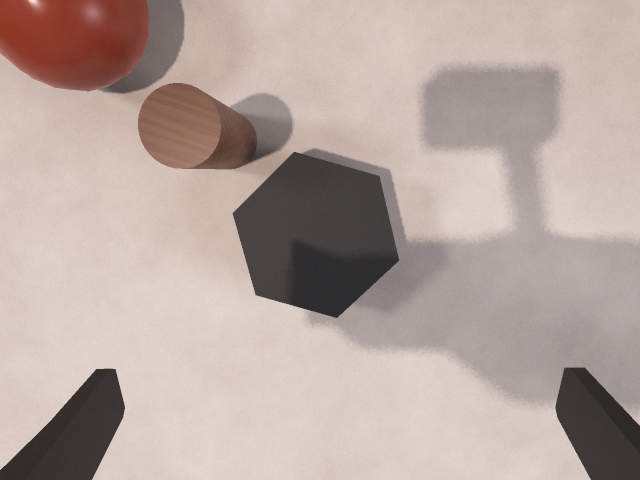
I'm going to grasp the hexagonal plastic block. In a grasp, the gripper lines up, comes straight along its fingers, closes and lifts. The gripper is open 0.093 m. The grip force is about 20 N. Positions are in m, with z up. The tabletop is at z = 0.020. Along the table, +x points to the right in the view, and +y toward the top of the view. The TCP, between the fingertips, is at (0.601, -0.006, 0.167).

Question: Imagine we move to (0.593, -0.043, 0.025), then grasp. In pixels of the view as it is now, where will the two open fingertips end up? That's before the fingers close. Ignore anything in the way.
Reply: (230, 328) and (406, 327)

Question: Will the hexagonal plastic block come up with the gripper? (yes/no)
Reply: no

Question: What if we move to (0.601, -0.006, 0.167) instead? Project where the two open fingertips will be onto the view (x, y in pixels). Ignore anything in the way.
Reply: (117, 388) and (556, 387)

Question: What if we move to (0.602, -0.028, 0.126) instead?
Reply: (185, 393) and (490, 393)

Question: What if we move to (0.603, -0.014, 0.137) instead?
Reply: (177, 366) and (511, 365)
